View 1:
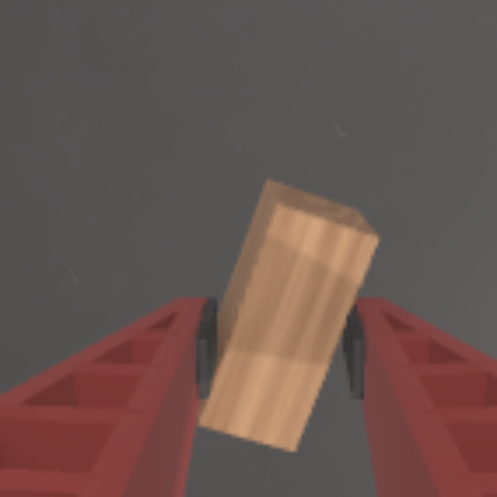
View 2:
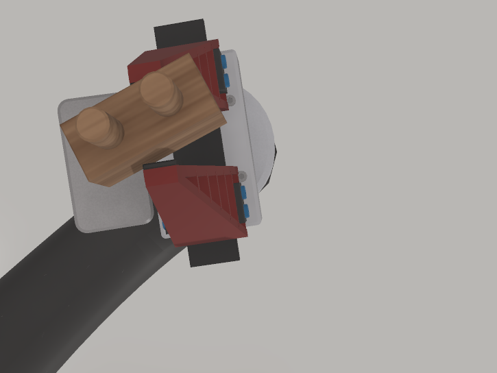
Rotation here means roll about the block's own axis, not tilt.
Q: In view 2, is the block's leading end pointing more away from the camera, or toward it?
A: toward
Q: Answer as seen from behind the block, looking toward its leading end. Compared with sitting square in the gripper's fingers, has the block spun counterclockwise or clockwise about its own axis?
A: clockwise
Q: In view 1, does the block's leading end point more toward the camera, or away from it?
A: away
